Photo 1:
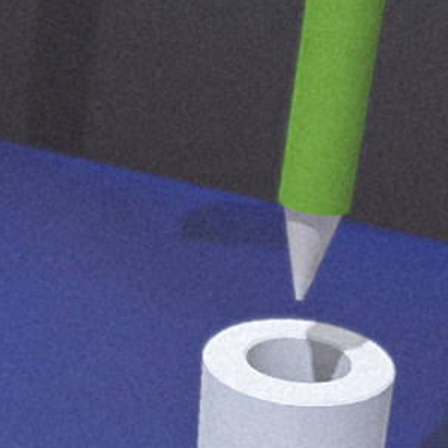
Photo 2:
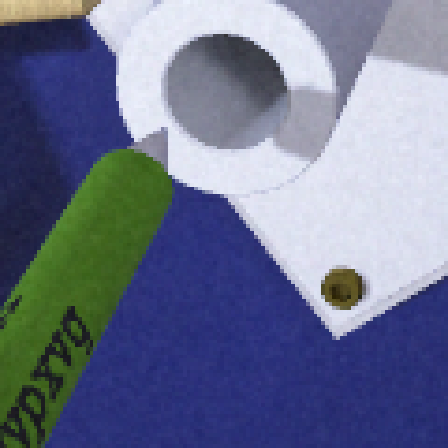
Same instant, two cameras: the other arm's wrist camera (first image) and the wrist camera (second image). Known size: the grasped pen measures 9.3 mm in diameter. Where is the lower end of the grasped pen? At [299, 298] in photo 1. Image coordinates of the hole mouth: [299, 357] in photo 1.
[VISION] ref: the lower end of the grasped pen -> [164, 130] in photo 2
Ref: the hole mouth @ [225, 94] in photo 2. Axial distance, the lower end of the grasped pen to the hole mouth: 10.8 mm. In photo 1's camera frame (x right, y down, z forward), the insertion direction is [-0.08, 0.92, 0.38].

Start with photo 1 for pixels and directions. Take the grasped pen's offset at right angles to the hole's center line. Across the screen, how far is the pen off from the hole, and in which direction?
0.8 mm to the left
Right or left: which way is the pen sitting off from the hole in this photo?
left
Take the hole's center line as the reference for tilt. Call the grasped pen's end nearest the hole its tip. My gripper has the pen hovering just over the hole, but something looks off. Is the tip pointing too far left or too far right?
Too far left.
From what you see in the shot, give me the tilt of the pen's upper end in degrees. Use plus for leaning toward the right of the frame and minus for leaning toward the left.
3°
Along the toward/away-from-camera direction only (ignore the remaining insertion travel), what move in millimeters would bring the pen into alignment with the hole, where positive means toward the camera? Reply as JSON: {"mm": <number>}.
{"mm": -4.4}
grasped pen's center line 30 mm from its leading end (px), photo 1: [334, 74]
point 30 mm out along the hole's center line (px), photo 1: [320, 151]
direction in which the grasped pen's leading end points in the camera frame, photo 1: [-0.13, 0.92, 0.37]
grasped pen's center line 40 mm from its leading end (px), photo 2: [47, 331]
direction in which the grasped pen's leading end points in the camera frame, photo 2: [0.10, -0.32, 0.94]
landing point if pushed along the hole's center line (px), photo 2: [189, 93]
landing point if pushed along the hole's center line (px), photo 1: [292, 370]
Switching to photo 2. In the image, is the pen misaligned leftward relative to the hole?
Yes
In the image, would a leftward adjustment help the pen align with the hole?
No
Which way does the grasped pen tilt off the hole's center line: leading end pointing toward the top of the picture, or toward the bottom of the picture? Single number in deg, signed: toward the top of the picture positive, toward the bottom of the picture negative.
3
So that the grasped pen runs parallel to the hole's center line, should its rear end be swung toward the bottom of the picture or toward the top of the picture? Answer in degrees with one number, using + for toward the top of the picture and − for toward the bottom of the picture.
3
